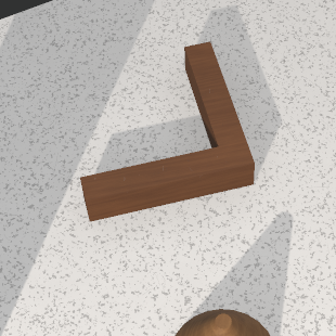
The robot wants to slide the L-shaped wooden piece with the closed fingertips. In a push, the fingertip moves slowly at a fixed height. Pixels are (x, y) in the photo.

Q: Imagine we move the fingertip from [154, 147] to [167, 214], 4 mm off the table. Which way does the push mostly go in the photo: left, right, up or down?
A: down

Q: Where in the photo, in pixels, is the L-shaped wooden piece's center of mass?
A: [189, 145]

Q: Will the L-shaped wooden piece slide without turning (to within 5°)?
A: No.
